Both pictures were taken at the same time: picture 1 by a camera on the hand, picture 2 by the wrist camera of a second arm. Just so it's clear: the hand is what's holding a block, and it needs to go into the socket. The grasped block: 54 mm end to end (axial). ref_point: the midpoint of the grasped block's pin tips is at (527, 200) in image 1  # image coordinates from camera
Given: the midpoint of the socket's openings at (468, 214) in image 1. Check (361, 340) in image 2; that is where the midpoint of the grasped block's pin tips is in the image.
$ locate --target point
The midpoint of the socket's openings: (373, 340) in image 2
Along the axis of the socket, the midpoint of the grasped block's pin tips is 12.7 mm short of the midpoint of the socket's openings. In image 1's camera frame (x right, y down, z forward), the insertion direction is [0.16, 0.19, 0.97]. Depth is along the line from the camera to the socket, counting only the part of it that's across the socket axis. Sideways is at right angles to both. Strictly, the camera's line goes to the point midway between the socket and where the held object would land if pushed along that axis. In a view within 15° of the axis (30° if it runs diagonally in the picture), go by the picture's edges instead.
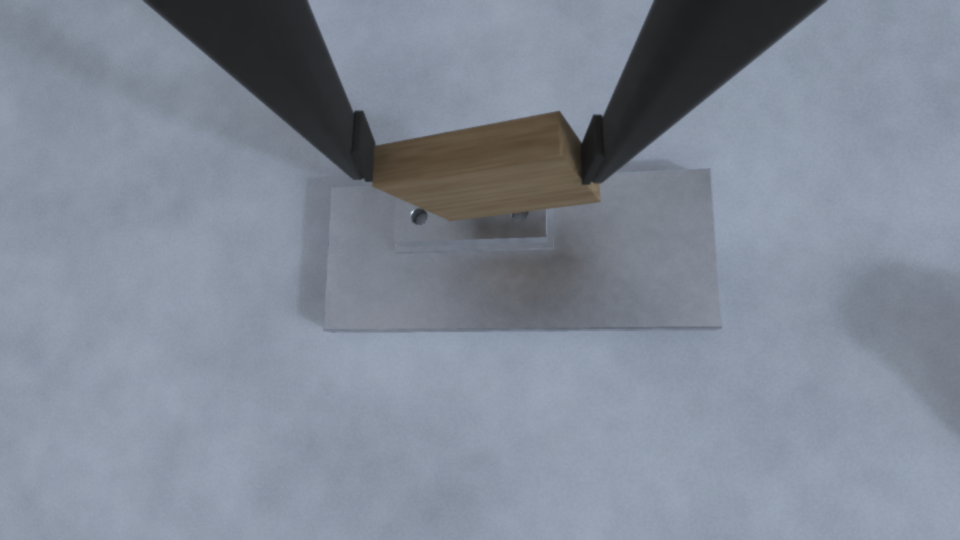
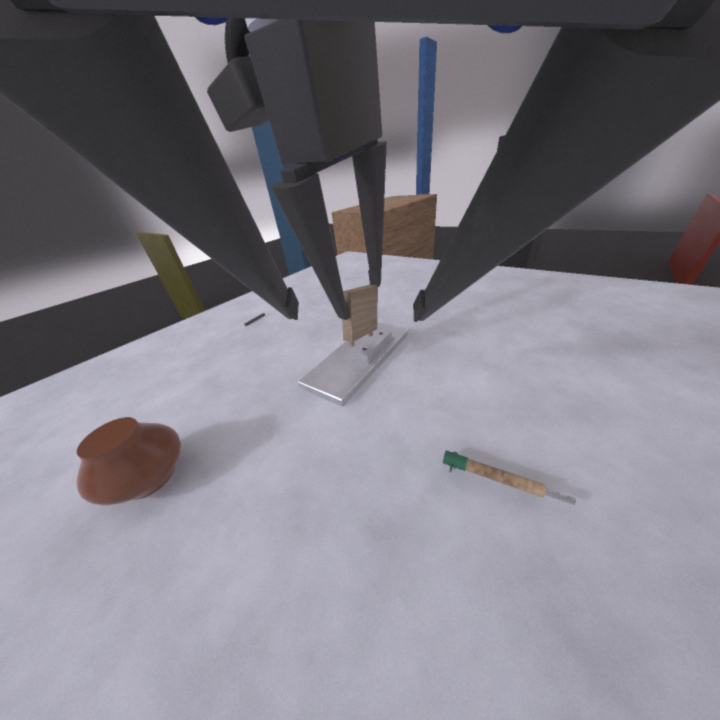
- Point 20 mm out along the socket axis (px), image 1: (457, 197)
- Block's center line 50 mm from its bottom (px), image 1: (465, 154)
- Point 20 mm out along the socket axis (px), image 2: (371, 325)
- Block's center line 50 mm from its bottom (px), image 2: (360, 291)
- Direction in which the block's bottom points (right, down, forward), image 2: [0.03, 0.92, 0.40]
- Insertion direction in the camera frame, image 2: [0.10, 0.80, 0.59]
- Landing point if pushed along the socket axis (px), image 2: (362, 350)
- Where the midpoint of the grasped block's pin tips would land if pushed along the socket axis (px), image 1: (530, 211)
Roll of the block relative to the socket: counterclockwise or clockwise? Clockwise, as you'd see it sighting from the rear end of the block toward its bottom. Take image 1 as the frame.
Counterclockwise
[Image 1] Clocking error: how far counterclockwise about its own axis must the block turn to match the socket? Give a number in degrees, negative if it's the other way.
-2
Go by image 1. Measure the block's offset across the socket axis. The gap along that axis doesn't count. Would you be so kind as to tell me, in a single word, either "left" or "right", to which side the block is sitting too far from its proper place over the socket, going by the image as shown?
right
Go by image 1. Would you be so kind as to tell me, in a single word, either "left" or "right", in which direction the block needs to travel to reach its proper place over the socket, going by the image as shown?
left
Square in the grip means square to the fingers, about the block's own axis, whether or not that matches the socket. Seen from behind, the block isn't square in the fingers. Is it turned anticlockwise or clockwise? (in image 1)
anticlockwise
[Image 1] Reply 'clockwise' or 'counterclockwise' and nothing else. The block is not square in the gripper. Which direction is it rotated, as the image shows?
counterclockwise
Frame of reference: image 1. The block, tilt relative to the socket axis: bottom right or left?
Right
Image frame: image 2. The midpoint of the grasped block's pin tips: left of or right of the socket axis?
Left
